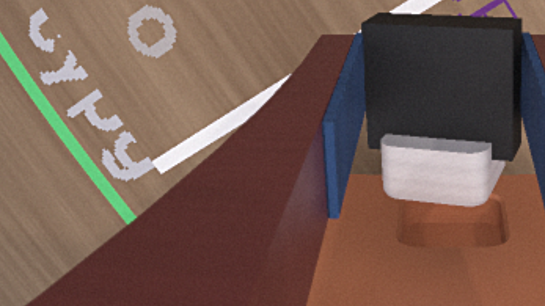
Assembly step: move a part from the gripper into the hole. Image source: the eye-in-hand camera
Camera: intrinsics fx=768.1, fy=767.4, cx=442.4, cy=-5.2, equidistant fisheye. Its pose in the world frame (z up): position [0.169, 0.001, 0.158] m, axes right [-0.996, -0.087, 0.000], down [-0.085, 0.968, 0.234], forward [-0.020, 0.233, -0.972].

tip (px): (446, 180)
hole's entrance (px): (452, 218)
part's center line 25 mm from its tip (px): (442, 41)
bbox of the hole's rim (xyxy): [399, 194, 507, 244]
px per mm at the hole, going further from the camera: 2.7
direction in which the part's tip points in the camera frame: [0.03, 0.98, 0.20]
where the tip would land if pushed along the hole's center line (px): (445, 233)
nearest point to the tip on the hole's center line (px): (452, 167)

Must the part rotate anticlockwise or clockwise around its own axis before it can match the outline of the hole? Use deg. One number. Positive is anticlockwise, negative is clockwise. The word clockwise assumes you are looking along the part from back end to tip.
16.0

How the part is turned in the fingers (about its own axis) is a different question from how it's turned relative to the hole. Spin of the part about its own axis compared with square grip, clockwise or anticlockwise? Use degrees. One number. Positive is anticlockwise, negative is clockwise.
-16.0

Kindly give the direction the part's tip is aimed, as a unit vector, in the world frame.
[-0.11, 0.99, 0.04]

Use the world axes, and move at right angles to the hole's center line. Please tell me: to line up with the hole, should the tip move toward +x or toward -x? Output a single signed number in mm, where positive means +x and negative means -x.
-1

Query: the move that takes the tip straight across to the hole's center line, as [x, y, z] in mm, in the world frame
[-1.3, -0.1, -5.4]

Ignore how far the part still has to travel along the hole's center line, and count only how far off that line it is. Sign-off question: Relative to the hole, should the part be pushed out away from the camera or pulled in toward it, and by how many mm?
Out away from the camera, 5 mm

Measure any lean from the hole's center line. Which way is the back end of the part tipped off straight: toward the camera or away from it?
The back end is tipped away from the camera.

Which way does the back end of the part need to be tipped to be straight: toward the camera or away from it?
The back end needs to be tipped toward the camera.
